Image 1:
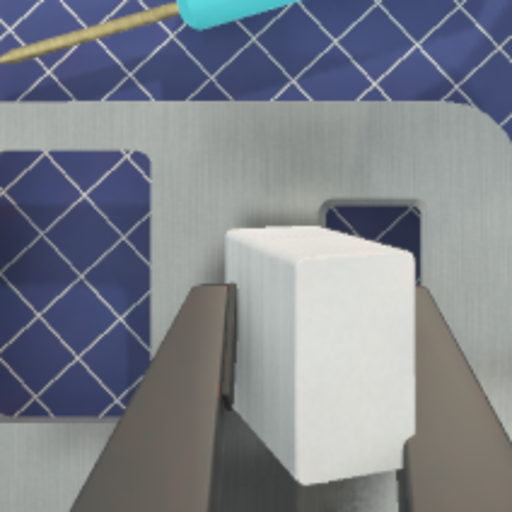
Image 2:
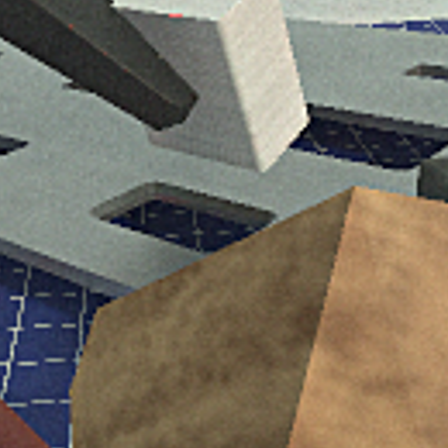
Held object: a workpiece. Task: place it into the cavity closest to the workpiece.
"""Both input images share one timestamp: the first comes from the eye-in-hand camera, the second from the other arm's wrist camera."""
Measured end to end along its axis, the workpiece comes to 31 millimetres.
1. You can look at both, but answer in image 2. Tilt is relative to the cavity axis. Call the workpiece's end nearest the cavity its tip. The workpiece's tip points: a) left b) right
b
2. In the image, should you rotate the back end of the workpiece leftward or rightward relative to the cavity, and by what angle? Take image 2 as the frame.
Rightward, 13°
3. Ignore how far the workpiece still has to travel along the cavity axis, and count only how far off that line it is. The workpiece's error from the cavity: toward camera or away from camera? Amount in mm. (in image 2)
Away from camera, 14.1 mm.
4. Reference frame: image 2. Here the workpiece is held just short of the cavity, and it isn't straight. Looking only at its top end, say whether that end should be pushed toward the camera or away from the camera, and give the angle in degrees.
Away from the camera, 17°
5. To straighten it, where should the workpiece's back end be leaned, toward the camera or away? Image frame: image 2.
It should be leaned away from the camera.
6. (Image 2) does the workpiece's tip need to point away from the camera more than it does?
no
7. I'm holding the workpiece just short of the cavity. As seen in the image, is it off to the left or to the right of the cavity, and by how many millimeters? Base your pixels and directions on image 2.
To the right, 9.1 mm
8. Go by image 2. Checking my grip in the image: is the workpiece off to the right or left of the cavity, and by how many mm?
Right, 9.1 mm
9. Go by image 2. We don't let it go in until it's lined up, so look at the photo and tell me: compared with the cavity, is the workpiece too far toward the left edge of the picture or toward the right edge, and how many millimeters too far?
Toward the right edge, 9.1 mm
